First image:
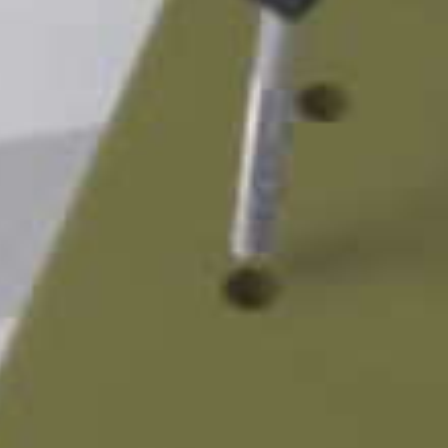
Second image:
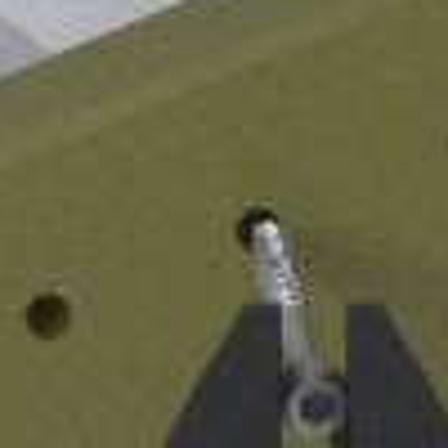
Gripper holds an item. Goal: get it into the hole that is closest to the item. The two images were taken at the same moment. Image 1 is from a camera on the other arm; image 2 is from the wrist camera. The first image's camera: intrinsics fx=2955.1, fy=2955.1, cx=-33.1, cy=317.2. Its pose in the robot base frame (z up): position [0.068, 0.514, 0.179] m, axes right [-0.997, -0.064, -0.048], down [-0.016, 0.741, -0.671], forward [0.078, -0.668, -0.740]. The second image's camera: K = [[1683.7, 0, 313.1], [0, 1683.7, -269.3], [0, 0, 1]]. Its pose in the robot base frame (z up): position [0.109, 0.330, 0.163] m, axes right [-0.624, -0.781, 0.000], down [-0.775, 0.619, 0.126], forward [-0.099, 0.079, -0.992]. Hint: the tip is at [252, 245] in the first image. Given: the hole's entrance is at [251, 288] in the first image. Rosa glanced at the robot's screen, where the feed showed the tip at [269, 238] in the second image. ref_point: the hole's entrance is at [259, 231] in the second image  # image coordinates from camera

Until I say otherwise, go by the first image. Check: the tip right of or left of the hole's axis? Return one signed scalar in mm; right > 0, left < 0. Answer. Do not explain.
-0.1
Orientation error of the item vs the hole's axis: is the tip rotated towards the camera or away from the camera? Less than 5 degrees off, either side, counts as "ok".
Towards
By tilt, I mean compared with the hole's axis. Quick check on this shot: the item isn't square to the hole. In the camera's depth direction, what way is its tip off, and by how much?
Toward the camera, 7°
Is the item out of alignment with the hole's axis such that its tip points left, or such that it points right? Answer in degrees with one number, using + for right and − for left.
-5
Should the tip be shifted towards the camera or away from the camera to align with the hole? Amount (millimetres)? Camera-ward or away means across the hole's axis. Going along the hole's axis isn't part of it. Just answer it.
Towards, 1.2 mm
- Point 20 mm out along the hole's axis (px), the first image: [258, 82]
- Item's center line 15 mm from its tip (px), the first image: [276, 74]
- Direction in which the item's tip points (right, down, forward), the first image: [-0.05, 0.75, 0.66]
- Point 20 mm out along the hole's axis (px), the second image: [250, 344]
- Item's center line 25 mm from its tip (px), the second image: [311, 388]
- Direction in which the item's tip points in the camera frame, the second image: [-0.14, -0.12, 0.98]
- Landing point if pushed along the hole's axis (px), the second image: [270, 222]
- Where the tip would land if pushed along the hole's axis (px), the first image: [251, 276]
